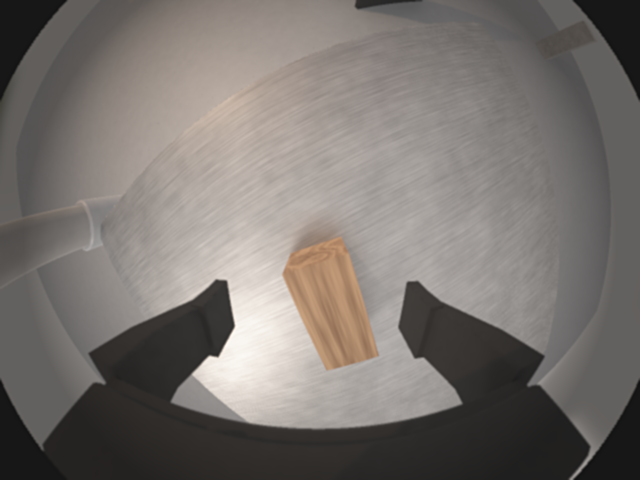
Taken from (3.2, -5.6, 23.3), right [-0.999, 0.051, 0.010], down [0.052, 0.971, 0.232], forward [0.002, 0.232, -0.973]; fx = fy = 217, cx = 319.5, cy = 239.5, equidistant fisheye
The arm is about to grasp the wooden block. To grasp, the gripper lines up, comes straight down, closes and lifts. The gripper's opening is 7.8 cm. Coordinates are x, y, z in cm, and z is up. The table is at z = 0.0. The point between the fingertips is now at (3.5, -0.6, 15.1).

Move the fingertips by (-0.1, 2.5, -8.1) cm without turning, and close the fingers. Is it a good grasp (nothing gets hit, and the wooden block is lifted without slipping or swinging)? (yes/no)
no

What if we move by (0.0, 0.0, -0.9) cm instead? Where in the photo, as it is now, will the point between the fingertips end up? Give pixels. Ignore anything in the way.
(316, 299)

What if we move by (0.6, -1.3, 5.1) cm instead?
(284, 377)

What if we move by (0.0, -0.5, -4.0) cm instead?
(316, 266)

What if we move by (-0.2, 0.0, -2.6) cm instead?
(321, 283)
